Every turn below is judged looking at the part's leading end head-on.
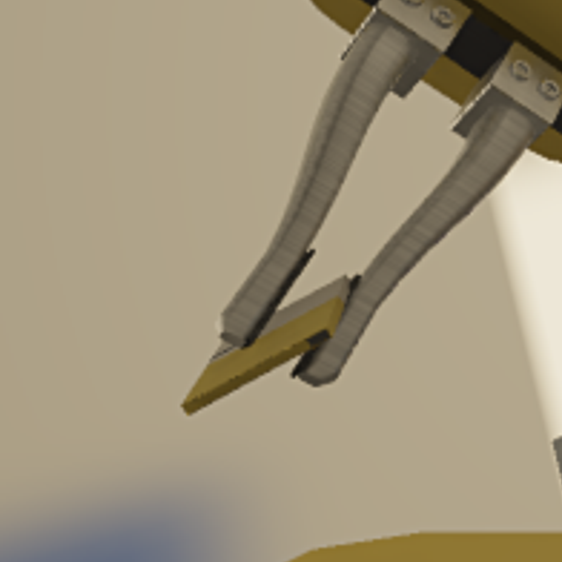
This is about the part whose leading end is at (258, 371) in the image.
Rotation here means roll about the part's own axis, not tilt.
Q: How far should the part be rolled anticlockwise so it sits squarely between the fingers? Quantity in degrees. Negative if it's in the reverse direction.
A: +27
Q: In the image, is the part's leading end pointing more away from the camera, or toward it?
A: toward
